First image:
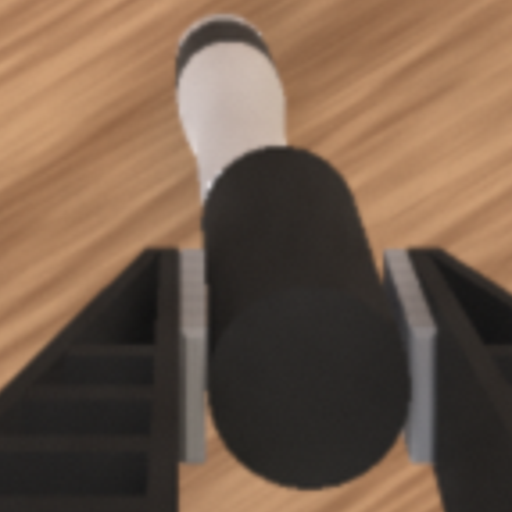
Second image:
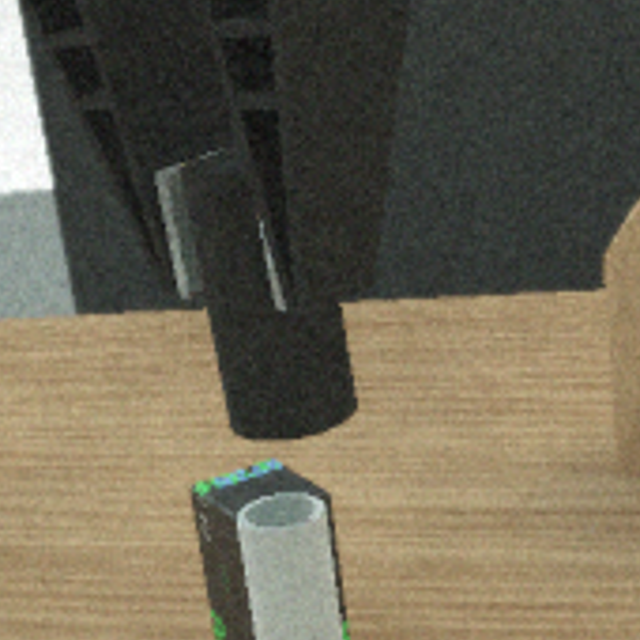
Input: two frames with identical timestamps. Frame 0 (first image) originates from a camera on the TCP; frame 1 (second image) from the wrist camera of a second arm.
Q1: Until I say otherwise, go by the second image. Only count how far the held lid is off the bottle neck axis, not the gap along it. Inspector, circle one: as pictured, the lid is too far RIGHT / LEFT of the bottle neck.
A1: Right
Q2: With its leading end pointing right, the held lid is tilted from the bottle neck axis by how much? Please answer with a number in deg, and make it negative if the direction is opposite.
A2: 2.2
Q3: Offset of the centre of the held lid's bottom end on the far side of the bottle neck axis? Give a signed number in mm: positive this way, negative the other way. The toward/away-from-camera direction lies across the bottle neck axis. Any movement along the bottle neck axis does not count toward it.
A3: 1
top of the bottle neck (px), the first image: (254, 209)
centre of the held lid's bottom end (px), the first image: (279, 222)
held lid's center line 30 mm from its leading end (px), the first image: (307, 379)
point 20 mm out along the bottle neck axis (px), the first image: (271, 287)
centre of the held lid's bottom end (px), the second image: (294, 417)
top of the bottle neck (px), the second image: (280, 511)
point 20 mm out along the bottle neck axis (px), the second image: (257, 355)
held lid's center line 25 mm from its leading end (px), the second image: (256, 213)
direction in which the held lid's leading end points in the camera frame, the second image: [0.19, 0.92, 0.34]
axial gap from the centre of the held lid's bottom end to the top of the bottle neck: 12 mm
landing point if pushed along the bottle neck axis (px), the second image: (306, 505)
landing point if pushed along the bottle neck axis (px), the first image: (269, 182)
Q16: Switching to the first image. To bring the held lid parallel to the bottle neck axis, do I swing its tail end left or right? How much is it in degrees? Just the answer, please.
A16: right, 1.8 deg
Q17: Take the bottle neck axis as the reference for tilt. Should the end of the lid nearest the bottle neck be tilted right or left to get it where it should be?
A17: left
